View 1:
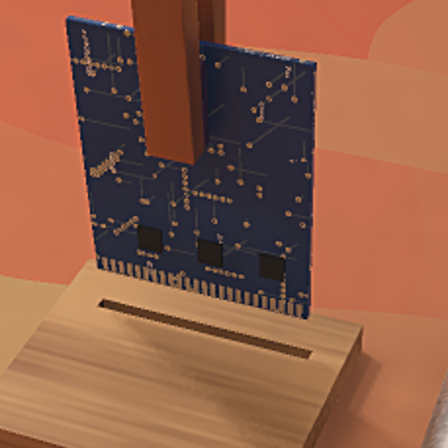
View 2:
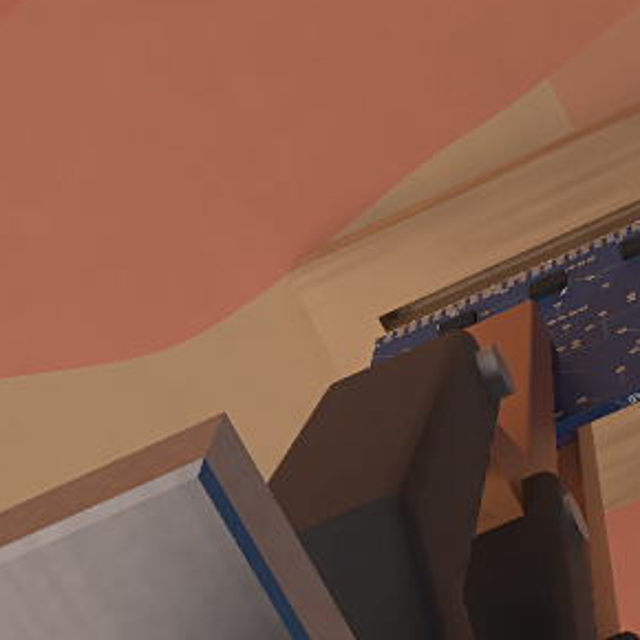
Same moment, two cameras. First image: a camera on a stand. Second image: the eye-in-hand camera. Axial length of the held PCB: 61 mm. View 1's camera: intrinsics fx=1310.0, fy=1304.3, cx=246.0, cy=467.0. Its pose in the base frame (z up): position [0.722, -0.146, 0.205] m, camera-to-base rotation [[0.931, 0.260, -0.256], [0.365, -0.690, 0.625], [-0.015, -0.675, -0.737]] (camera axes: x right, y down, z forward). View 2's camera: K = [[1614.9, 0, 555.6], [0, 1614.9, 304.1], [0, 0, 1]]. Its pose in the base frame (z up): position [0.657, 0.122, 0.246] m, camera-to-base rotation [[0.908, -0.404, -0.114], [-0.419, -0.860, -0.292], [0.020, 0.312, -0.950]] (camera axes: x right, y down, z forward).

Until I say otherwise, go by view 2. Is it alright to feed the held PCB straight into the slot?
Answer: Yes. It's lined up and straight, so guide it straight in.
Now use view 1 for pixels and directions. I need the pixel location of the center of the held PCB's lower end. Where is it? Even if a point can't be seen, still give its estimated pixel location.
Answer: (201, 292)
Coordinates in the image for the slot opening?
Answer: (202, 328)
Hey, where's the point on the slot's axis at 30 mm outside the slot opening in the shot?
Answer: (197, 220)
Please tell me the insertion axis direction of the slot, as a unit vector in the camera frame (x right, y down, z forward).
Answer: [0.01, 0.68, 0.74]
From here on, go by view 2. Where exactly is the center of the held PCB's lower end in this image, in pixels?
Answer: (530, 275)
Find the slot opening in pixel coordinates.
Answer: (531, 258)
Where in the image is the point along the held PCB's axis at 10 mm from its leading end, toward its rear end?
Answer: (531, 296)
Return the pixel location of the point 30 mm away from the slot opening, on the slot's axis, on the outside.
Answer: (533, 320)
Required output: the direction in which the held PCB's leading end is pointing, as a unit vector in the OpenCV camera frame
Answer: [-0.02, -0.32, 0.95]
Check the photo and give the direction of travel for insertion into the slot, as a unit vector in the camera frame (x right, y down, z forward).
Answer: [-0.02, -0.31, 0.95]
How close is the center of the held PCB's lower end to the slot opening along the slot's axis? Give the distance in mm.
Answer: 10.2 mm
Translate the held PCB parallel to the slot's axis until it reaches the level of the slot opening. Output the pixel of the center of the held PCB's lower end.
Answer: (530, 255)
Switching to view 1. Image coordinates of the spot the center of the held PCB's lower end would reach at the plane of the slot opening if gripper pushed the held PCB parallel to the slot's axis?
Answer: (203, 327)
